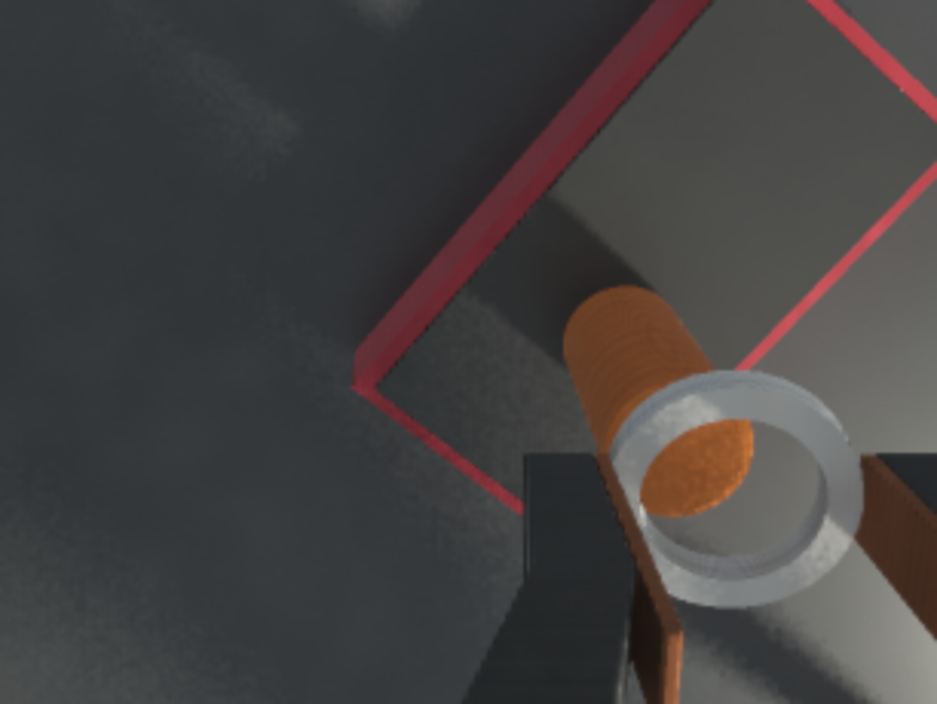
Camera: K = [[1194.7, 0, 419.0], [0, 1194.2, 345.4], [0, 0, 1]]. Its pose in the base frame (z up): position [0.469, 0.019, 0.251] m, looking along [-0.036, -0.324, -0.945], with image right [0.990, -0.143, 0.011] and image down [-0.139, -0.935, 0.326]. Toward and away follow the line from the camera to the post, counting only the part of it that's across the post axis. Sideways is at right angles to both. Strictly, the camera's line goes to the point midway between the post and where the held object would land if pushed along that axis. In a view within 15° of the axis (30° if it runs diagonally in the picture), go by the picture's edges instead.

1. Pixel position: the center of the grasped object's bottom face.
[727, 480]

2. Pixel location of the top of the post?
[682, 455]

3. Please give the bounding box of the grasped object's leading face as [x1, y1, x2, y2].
[604, 369, 853, 582]

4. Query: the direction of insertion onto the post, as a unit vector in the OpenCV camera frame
[-0.01, -0.33, 0.95]

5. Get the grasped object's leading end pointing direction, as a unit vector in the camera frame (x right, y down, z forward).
[0.12, -0.39, 0.92]

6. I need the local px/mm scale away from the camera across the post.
6.8

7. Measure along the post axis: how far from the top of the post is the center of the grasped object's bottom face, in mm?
19.8 mm

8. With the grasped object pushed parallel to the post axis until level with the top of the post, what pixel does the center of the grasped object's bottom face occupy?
[688, 414]

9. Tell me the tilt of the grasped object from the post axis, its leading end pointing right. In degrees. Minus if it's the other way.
8

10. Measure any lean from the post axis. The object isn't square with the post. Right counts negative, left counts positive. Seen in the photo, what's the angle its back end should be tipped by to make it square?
-8°

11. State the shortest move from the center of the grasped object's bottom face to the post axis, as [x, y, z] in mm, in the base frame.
[-1.2, -5.8, 0.0]

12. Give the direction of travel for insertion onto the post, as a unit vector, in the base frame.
[0.00, 0.00, -1.00]

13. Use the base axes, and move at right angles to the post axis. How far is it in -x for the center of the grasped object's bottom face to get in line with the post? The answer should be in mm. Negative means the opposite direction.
1.2

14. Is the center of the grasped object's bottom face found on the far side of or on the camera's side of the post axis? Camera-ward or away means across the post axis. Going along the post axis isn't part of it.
camera's side

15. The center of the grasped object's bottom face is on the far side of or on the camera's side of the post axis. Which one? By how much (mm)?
4.9 mm to the camera's side

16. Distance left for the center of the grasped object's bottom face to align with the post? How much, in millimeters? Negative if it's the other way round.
3.3

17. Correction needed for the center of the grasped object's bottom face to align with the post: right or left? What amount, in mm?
3.3 mm left
